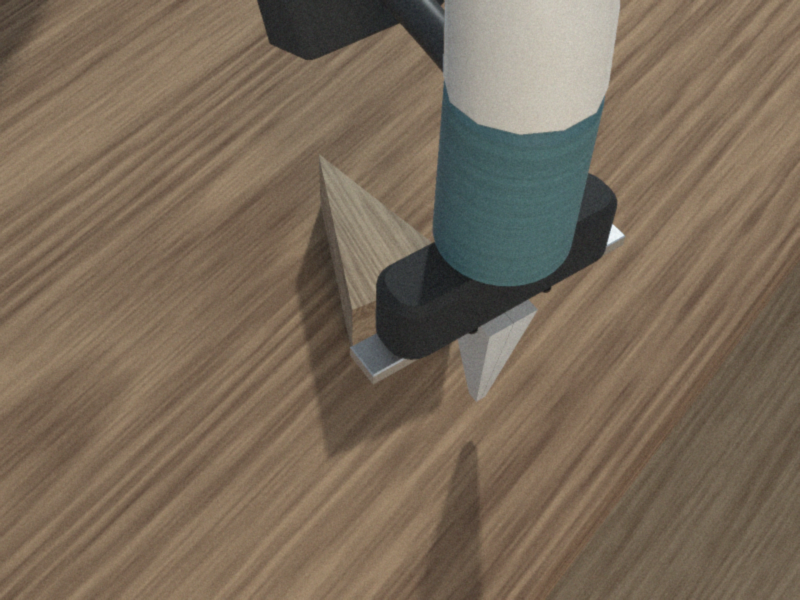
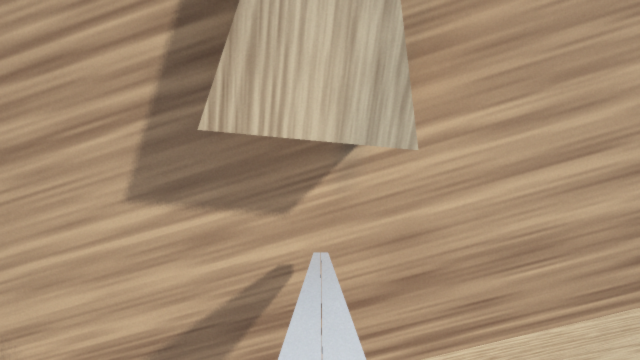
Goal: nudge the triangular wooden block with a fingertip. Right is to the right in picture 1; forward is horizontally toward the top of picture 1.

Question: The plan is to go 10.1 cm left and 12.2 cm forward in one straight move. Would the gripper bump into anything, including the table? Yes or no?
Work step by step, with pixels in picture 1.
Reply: Path of the gripper's tip: (476, 396) to (257, 177)
Height above the table: 1.2 cm to 1.2 cm
After 4.3 cm, a finger hits the triangular wooden block at (414, 283).
Answer: Yes
